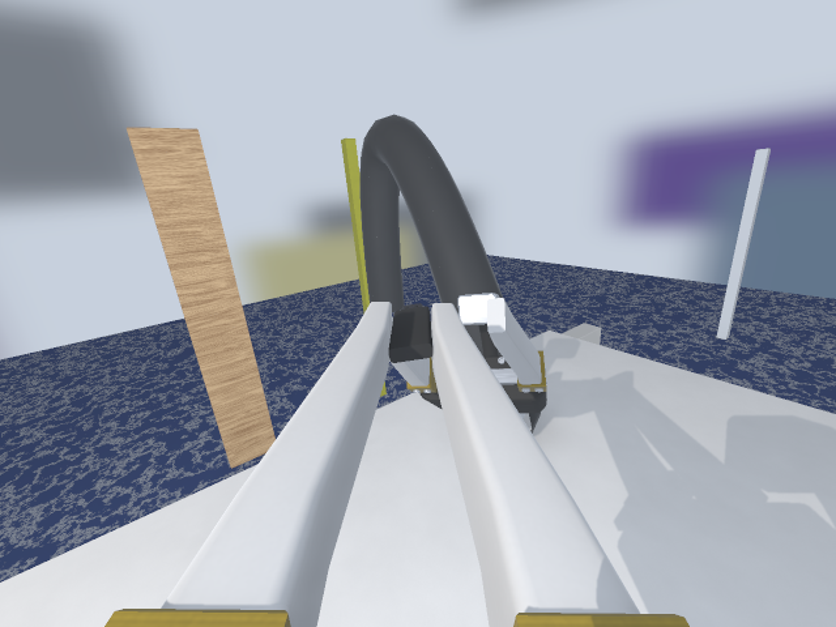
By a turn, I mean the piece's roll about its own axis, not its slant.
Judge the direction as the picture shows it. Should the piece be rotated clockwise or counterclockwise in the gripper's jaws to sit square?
Clockwise
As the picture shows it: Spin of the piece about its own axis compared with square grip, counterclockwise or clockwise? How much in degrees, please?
11° counterclockwise
